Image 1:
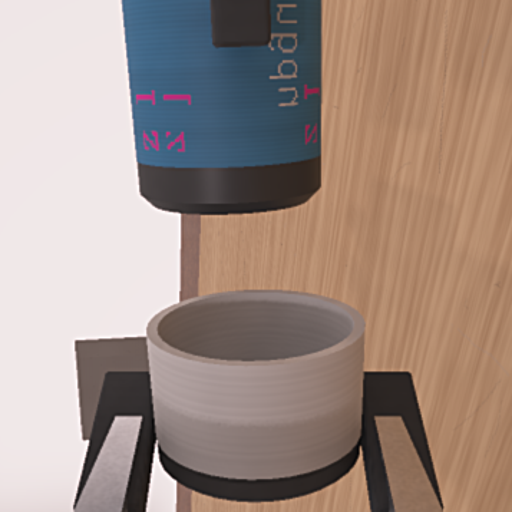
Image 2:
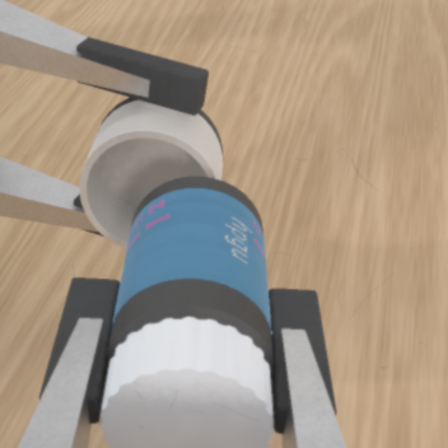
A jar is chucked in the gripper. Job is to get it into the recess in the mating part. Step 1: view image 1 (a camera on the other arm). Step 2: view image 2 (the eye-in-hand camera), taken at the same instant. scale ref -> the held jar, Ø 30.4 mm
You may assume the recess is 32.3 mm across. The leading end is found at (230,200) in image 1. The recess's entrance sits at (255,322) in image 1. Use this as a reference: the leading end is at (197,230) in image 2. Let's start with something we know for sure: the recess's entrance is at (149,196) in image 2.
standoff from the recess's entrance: 17.2 mm
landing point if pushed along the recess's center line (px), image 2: (202,192)
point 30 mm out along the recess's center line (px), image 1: (250,129)

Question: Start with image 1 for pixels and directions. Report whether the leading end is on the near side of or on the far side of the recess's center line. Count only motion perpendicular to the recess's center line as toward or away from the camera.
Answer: far side

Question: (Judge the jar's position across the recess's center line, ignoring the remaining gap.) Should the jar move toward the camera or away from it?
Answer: toward

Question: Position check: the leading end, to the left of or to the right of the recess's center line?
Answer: left
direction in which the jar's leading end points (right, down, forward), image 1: [0.03, 0.91, 0.42]
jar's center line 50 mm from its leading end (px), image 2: (189,385)
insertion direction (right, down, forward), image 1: [0.03, 0.89, 0.46]
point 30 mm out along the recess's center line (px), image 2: (132,266)

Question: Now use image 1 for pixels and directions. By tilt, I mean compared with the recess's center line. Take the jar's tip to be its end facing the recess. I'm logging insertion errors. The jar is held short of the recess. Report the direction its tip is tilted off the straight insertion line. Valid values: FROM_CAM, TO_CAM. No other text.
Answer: TO_CAM

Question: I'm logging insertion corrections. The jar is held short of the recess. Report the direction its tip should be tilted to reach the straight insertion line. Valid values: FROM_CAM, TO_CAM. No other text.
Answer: FROM_CAM
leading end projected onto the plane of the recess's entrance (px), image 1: (234,298)
